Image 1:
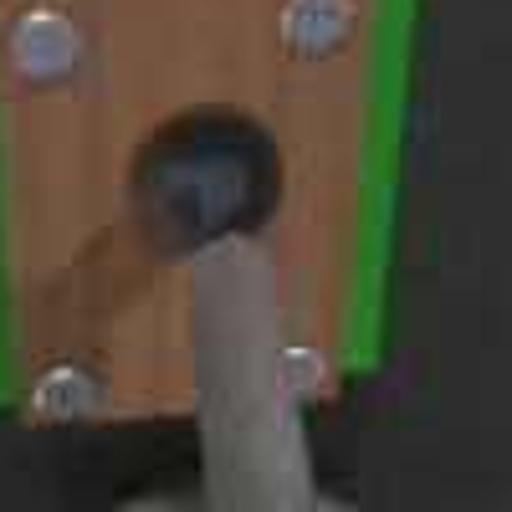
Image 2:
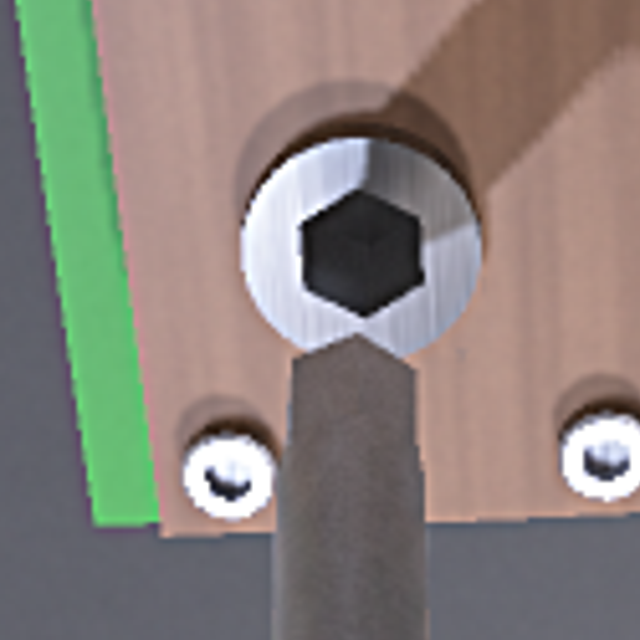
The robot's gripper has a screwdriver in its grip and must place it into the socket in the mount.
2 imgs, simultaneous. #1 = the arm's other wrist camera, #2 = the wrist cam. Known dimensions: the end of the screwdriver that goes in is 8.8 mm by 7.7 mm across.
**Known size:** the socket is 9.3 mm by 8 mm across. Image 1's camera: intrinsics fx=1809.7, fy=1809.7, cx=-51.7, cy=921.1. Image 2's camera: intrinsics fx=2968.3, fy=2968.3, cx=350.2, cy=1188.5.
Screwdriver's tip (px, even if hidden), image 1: (227, 270)
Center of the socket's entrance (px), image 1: (206, 186)
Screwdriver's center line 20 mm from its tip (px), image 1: (245, 393)
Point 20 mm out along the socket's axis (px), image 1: (227, 303)
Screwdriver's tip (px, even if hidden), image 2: (350, 391)
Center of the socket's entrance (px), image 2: (361, 254)
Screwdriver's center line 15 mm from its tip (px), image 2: (350, 526)
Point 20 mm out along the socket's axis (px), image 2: (354, 405)
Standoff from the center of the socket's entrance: 16.3 mm
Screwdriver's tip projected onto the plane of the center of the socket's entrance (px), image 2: (357, 269)
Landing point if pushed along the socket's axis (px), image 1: (210, 176)
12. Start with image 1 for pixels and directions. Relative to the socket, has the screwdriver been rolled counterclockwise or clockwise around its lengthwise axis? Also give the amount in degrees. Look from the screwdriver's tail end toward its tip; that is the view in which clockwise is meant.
10° clockwise
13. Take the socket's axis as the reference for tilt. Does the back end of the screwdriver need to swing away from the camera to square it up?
Yes
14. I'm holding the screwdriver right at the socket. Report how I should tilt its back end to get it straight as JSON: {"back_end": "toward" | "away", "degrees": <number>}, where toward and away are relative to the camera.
{"back_end": "away", "degrees": 2}
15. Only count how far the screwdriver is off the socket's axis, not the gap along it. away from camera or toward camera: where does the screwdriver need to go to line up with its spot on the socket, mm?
away from camera, 1.0 mm
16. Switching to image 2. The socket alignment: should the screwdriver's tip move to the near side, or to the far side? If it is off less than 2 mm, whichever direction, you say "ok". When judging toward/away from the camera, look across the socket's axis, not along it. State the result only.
ok
